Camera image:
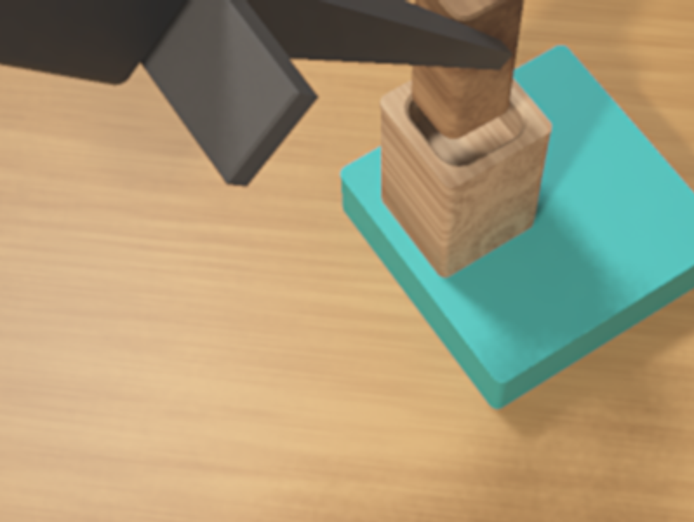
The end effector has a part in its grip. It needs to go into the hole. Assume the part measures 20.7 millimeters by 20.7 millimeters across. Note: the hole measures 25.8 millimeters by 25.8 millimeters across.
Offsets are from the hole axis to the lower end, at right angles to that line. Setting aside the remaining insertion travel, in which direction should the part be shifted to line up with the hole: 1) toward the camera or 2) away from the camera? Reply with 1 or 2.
2
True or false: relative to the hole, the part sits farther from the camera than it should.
False
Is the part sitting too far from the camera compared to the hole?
No
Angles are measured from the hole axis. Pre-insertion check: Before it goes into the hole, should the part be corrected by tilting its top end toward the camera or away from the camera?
Its top end should be tilted 2° toward the camera.
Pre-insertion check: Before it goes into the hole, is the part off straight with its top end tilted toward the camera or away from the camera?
Its top end is tilted 2° away from the camera.
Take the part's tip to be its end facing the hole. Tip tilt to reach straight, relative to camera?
2° away from the camera.
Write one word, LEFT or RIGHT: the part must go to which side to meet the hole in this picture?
RIGHT
